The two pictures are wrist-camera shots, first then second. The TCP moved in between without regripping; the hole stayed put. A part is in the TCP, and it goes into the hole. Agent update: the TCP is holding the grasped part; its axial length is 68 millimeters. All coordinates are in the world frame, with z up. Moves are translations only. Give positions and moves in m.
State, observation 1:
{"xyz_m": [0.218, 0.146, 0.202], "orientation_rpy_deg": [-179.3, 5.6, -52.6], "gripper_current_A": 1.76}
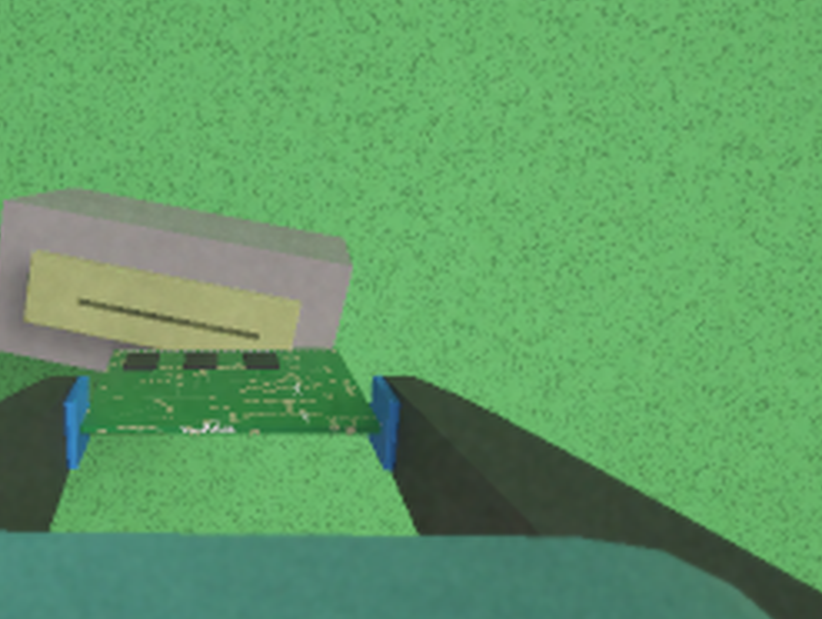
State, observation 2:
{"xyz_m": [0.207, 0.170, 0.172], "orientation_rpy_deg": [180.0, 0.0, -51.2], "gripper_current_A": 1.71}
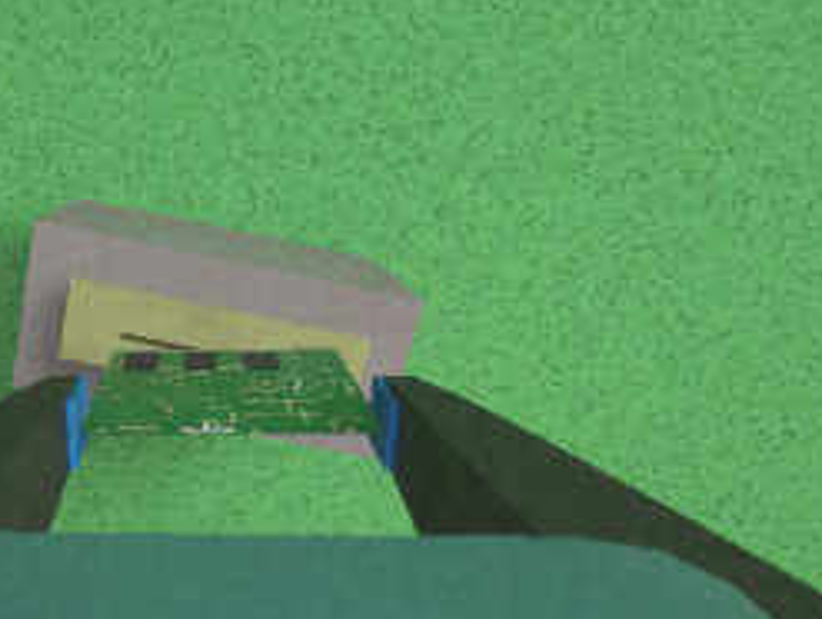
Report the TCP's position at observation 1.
[0.218, 0.146, 0.202]
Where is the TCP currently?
[0.207, 0.170, 0.172]
